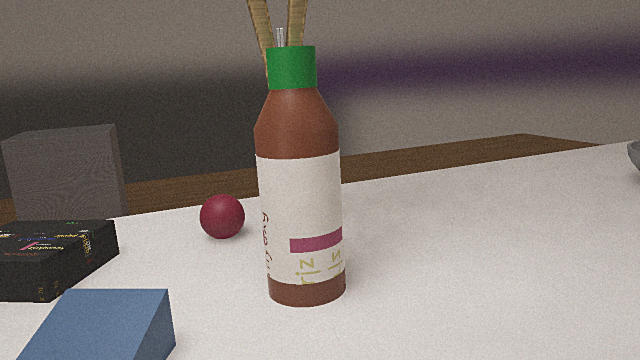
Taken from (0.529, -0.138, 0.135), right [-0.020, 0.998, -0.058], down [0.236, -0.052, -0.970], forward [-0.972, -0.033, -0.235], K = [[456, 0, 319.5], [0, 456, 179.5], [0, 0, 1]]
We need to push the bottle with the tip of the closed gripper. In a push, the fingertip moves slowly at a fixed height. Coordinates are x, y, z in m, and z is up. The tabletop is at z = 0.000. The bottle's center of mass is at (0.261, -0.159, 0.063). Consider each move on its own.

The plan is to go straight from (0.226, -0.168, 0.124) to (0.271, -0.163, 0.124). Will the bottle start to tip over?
Yes

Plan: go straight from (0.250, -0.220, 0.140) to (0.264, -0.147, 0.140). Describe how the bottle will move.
It starts to tip over.
